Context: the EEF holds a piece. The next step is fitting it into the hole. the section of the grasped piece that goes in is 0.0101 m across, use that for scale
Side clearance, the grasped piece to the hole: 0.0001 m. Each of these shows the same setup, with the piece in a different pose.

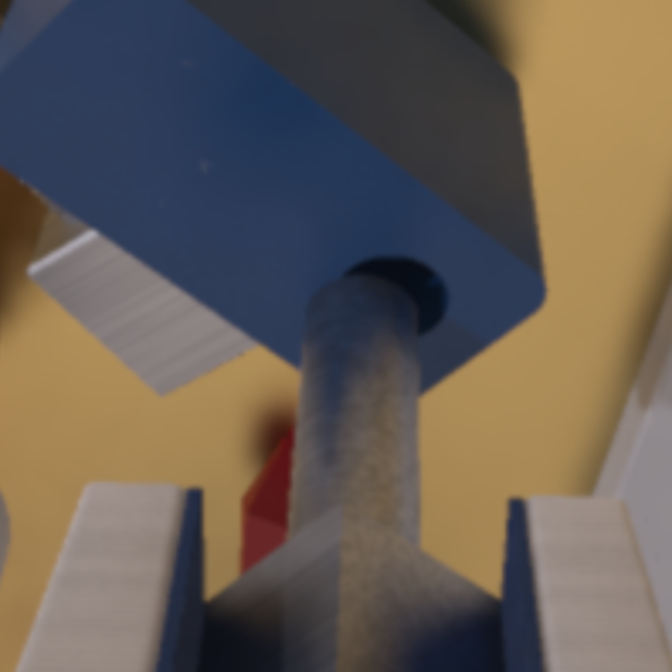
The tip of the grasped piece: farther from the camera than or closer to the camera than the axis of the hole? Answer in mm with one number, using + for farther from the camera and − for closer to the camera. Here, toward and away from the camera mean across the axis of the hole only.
2.1
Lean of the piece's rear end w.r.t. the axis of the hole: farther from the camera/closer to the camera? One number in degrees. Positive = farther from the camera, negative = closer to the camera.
0
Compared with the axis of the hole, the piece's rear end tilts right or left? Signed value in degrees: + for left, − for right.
0
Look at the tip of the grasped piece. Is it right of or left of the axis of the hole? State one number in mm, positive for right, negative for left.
-2.6

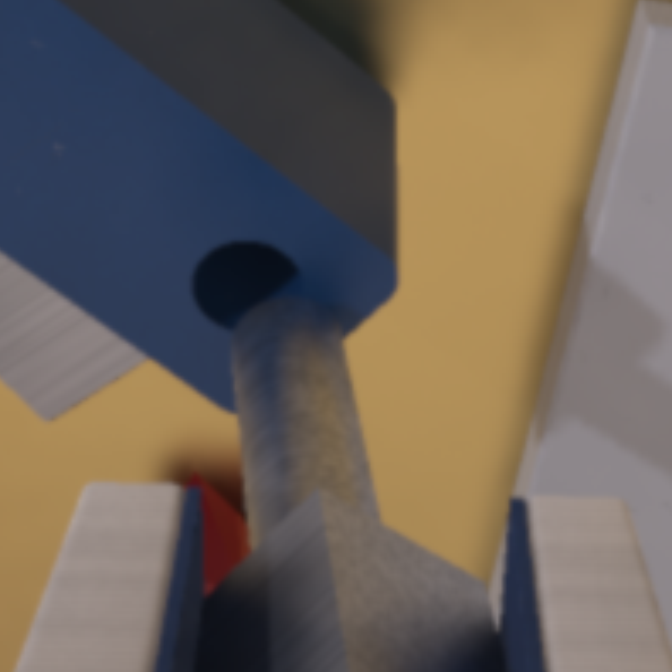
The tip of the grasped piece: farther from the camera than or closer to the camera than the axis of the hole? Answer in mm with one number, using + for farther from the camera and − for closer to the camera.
3.5
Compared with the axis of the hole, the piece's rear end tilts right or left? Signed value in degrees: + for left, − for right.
-10
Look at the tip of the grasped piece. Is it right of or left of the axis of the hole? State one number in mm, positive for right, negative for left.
4.1

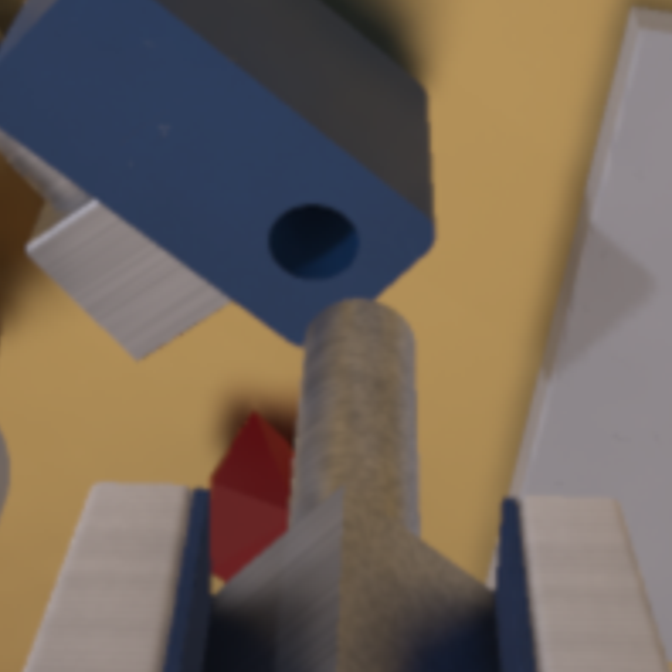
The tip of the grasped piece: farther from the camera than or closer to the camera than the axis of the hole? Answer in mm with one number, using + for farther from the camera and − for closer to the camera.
-9.5
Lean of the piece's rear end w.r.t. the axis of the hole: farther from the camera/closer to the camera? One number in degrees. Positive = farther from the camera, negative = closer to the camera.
0
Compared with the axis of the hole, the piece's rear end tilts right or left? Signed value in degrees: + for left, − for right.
0
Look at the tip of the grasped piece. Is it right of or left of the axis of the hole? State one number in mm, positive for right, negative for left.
5.2

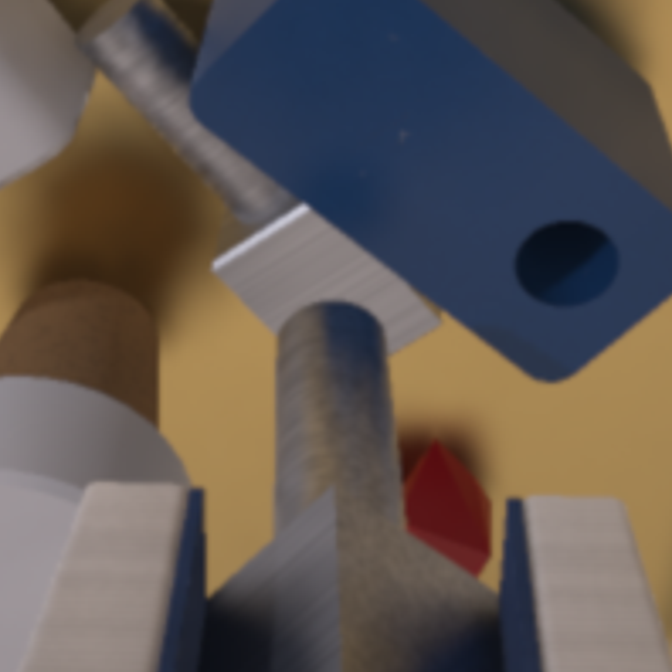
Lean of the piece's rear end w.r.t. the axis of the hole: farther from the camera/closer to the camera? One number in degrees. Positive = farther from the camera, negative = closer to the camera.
-1
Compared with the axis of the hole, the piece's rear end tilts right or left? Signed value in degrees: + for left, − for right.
-4
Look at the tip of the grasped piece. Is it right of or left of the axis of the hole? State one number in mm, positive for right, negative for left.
-22.5
